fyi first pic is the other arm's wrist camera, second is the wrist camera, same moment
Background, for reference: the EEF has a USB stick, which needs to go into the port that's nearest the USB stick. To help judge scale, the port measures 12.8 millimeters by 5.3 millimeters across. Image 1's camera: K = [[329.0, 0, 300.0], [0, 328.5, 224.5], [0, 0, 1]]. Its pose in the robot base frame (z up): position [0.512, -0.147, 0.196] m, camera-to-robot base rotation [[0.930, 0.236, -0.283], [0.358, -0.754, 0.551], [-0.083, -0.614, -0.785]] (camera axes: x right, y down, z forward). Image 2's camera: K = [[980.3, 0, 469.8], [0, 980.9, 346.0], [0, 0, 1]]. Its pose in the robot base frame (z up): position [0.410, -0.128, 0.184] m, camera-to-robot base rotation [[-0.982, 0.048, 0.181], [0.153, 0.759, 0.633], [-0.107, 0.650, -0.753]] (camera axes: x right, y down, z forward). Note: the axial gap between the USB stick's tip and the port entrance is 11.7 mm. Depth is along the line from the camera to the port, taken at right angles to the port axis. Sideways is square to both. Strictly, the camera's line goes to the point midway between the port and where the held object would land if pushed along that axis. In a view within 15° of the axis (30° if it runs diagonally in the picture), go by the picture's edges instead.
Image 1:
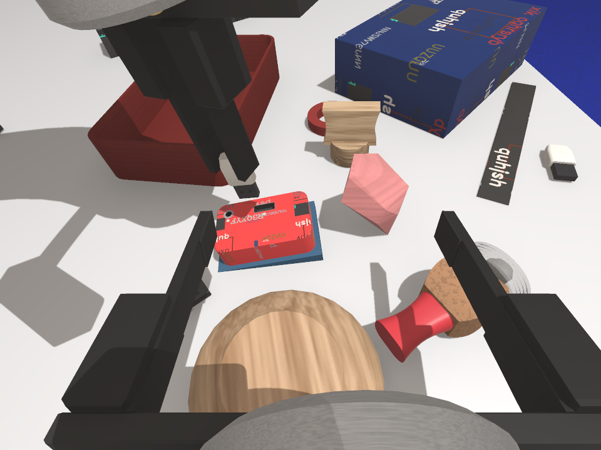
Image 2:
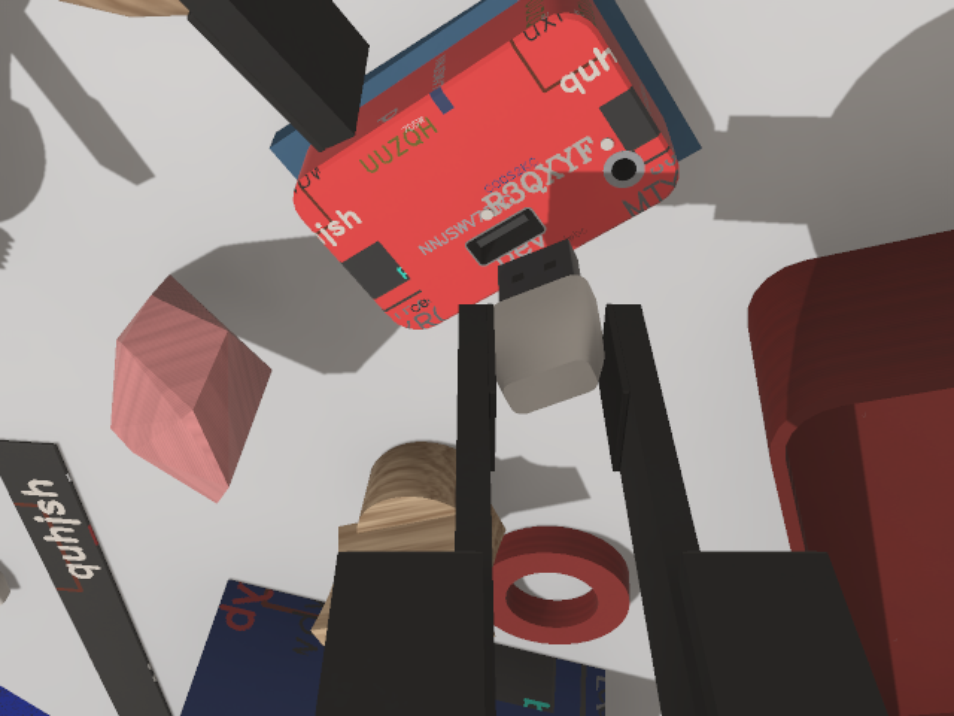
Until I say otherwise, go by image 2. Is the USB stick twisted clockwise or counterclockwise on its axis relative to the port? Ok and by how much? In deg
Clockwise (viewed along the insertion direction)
Clockwise, 9°

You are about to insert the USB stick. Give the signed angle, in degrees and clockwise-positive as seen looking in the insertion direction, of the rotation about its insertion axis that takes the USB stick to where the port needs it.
-9°

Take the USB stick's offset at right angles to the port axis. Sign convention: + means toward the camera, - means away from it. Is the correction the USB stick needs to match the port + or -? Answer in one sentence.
The correction is -.

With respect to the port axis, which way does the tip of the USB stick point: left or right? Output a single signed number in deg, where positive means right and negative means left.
-1

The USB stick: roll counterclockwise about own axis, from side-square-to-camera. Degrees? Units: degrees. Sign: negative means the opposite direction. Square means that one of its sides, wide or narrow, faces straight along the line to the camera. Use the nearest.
+18

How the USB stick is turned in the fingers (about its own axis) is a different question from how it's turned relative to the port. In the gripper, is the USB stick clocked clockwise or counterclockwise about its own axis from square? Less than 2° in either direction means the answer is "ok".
Counterclockwise

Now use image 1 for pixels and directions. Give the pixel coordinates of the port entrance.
(264, 207)

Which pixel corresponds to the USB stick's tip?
(249, 195)

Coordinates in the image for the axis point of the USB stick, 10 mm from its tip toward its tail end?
(244, 183)

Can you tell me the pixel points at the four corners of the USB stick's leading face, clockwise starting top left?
(240, 193), (260, 191), (258, 197), (239, 199)

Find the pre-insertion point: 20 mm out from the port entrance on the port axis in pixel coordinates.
(254, 184)

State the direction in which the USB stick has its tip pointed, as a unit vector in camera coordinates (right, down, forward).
[0.20, 0.61, 0.77]

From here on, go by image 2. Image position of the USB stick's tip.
(537, 262)

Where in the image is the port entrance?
(505, 237)

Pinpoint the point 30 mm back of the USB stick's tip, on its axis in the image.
(549, 385)

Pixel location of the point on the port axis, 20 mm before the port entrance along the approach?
(505, 305)

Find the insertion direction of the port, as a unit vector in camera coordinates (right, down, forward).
[0.02, -0.61, 0.79]

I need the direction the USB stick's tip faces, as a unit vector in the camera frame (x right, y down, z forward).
[0.00, -0.61, 0.79]

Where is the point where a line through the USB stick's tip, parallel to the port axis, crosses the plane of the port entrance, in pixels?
(535, 224)

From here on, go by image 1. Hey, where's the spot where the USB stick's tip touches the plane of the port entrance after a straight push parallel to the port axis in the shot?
(255, 208)
